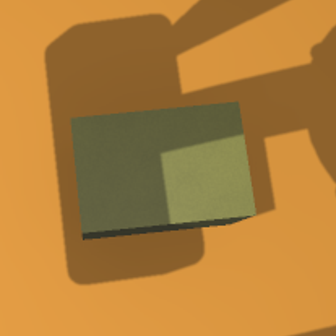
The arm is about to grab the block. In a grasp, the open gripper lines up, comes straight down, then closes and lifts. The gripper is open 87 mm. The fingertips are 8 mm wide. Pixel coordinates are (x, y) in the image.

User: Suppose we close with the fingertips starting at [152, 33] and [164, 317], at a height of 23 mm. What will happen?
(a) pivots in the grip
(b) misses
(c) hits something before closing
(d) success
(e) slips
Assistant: d
